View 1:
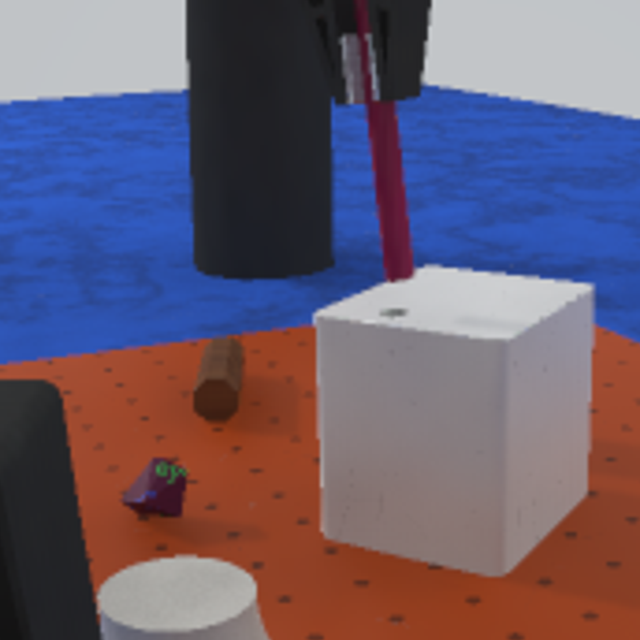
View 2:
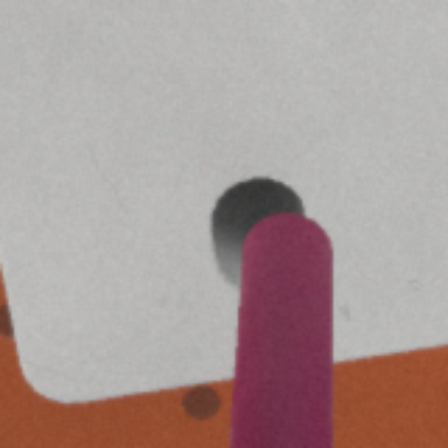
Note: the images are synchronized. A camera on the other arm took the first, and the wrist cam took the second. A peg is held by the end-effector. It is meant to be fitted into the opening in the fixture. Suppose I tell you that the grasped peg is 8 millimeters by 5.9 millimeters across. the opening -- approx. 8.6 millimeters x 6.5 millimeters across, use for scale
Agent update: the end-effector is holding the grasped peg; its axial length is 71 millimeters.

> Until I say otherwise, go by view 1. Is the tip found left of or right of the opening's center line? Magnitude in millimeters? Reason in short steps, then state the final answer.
Tip at x=400, y=278, opening at x=393, y=312
Gap along the axis ≈ 8.4 mm
Pushed straight in, it lands at x=400, y=311
Its miss has a component of 6.9 px right
Scale that way ≈ 4.1 px/mm
Offset = 6.9 / 4.1 = 1.7 mm
Answer: right, 1.7 mm

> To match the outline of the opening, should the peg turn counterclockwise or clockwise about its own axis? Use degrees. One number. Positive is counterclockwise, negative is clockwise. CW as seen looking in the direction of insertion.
7

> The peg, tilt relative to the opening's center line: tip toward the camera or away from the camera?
toward

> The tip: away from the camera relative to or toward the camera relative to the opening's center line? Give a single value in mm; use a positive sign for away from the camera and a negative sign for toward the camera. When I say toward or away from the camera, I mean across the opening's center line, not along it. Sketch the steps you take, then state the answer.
View 1: tip at x=400, y=278, opening at x=393, y=312
View 2: tip at x=288, y=268, opening at x=261, y=237
Let g be the gap along the axis, d the offset away from view 1's camera, and s the offset to the right in view 1
s ≈ 1.7 mm
In view 1 it looks 8.2 mm out along the axis: 0.97 g + 0.26 d = 8.2
In view 2 it looks 2.4 mm out along the axis: 0.42 g - 0.82 d - 0.39 s = 2.4
Solving: g = 8.3 mm, d = 0.5 mm
Answer: 0.5

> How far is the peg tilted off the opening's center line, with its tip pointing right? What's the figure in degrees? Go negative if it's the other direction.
6
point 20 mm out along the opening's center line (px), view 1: x=393, y=232
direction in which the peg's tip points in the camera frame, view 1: [0.10, 0.98, 0.19]
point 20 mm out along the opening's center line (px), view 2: x=290, y=369
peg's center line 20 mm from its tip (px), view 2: x=282, y=417
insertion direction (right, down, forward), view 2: [-0.11, -0.50, 0.86]
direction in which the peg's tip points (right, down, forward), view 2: [0.00, -0.52, 0.85]
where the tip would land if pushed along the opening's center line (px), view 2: x=275, y=216
